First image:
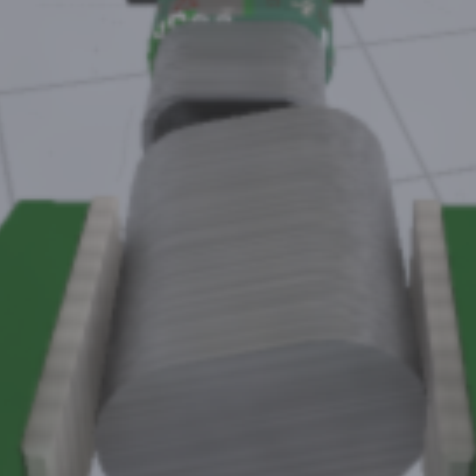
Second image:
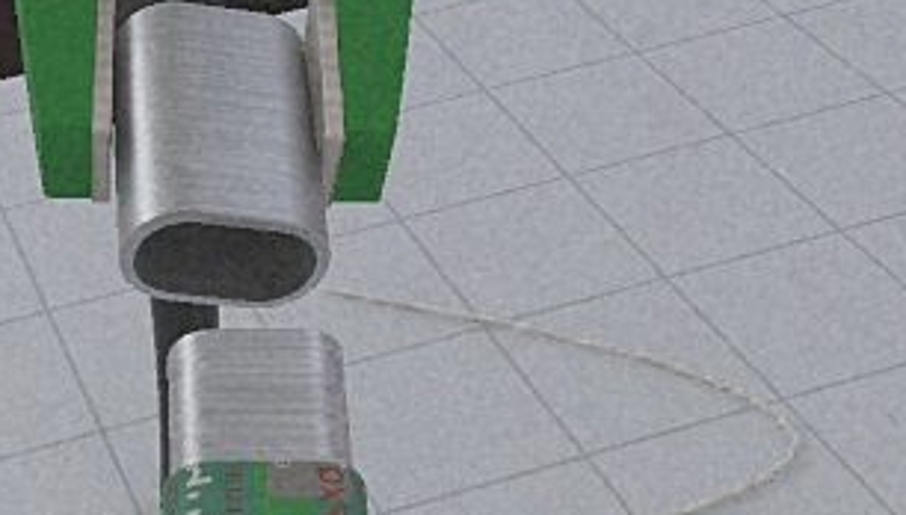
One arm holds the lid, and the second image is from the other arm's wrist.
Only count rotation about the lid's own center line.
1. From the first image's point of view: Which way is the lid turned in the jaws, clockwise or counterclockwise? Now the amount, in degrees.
11.2 deg counterclockwise
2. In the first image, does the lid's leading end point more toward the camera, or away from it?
away
